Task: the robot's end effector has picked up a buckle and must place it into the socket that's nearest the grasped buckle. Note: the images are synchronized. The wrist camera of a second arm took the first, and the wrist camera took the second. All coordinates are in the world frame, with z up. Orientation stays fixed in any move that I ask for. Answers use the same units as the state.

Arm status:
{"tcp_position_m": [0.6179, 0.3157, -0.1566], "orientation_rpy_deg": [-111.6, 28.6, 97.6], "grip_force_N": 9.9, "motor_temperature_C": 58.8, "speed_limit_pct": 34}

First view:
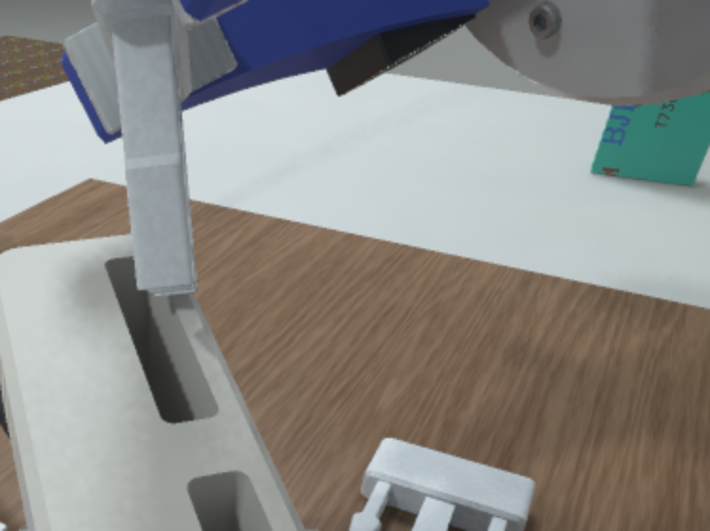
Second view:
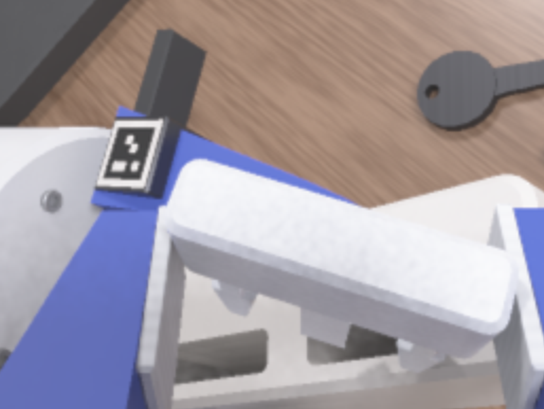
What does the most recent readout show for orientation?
[-111.6, 28.6, 97.6]

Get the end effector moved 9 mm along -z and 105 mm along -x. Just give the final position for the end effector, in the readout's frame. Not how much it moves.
[0.5129, 0.3157, -0.1656]
